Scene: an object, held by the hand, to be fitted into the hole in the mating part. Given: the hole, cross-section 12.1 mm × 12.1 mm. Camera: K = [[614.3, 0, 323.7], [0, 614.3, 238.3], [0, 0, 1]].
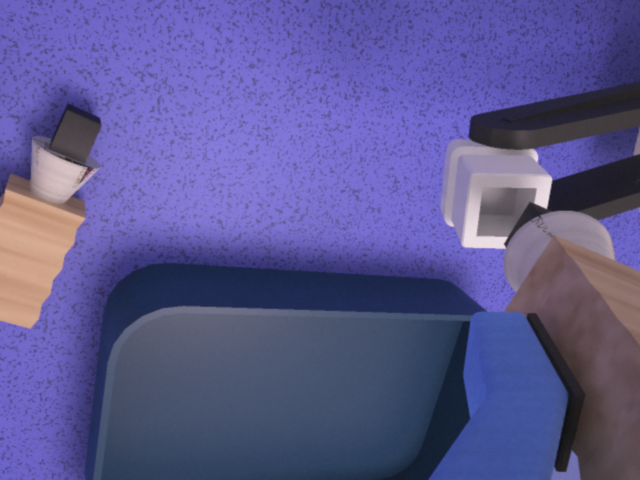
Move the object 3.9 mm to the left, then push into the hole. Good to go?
Not yet. Turn the object 22 degrees anticlockwise, as seen from its back end. Then make that move, and push it straight in.
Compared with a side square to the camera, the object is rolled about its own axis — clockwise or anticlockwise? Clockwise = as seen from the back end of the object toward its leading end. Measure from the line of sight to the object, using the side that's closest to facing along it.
anticlockwise
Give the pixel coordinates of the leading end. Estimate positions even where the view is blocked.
(537, 231)
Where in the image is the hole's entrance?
(506, 212)
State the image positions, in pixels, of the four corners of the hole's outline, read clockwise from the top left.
(482, 187), (537, 188), (528, 237), (476, 236)
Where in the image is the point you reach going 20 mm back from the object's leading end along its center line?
(570, 276)
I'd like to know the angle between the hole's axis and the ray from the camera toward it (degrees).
27
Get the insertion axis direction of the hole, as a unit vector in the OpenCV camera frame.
[0.02, -0.42, 0.91]
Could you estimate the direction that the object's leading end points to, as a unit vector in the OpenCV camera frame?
[0.02, -0.42, 0.91]
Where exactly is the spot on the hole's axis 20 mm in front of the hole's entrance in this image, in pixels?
(531, 251)
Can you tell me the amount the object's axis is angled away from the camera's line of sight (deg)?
30
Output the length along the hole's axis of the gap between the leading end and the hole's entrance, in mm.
10.7
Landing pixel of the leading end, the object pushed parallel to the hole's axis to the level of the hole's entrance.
(523, 212)
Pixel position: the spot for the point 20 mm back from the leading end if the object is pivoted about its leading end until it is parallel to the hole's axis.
(570, 276)
